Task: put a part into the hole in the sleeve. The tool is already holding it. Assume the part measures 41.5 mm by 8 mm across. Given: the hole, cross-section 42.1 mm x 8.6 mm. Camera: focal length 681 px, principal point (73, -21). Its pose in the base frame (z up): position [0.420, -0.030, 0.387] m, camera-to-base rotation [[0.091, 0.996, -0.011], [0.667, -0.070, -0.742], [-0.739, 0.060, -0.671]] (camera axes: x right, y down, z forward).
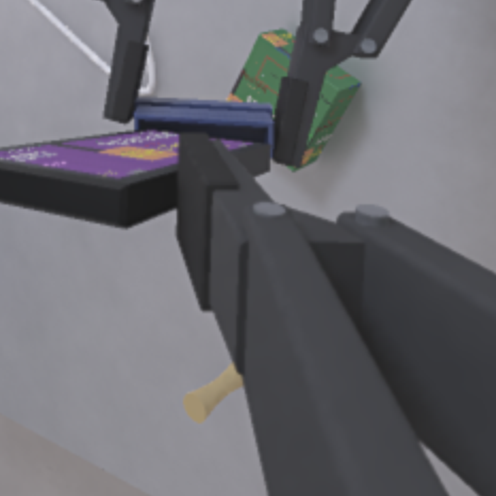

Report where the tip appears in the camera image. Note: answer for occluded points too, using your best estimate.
(205, 148)
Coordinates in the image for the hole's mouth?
(202, 136)
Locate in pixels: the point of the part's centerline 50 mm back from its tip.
(137, 164)
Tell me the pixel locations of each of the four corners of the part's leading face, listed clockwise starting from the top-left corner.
(149, 132), (268, 147), (267, 166), (148, 150)
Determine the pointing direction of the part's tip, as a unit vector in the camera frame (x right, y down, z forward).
[0.51, 0.13, 0.85]
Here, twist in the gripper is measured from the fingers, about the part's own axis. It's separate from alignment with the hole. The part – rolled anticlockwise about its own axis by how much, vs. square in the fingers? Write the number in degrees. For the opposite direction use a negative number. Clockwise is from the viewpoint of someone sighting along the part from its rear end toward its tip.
-3
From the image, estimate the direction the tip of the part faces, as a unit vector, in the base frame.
[0.17, -0.30, -0.94]
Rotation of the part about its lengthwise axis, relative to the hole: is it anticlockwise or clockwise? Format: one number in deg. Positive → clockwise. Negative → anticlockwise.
0
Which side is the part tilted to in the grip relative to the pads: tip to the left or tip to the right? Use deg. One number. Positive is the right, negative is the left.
31
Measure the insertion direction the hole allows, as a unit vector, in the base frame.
[0.00, -0.61, -0.79]
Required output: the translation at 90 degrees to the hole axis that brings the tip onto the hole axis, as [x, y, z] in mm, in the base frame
[-2.1, -0.7, 0.5]
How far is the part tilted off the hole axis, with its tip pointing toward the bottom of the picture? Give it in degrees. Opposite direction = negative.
8
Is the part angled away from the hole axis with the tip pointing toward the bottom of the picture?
Yes
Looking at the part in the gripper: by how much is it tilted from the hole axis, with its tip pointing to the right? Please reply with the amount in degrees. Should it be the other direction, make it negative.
21
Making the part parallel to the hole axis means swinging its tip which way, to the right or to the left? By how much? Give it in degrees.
Left, 21°
